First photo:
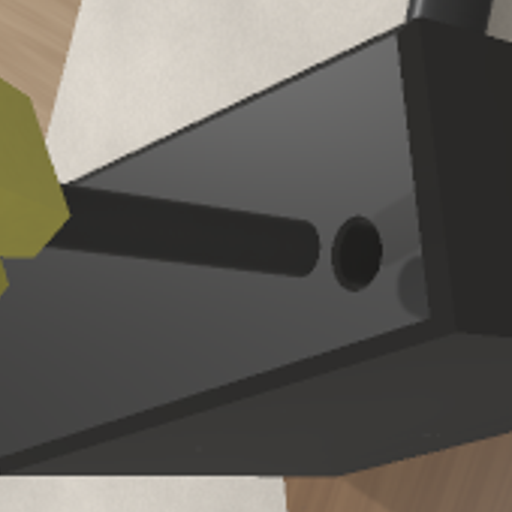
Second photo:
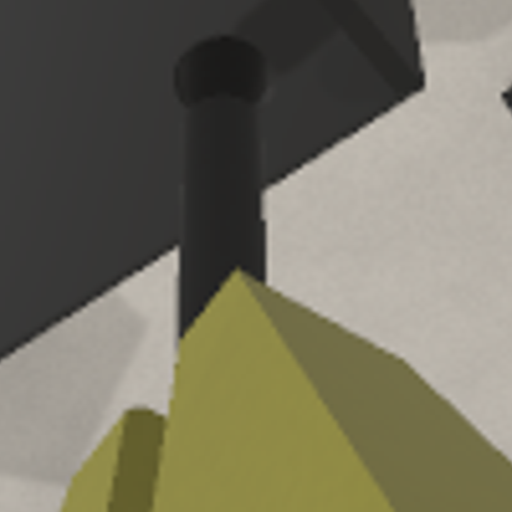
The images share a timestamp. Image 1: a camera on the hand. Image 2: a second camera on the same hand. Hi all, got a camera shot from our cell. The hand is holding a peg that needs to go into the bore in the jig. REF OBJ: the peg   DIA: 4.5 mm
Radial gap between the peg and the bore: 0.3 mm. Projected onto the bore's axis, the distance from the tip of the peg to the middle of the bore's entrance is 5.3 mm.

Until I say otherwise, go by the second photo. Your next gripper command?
It's lined up and straight, so guide it straight in.
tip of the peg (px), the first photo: (301, 248)
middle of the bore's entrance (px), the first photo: (356, 253)
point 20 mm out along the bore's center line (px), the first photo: (138, 224)
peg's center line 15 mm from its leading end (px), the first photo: (132, 226)
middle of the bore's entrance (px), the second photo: (225, 79)
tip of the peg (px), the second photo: (222, 129)
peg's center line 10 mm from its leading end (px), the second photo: (222, 228)
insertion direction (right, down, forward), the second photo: [-0.05, -0.43, 0.90]
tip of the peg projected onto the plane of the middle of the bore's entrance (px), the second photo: (222, 83)
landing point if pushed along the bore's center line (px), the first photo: (353, 255)
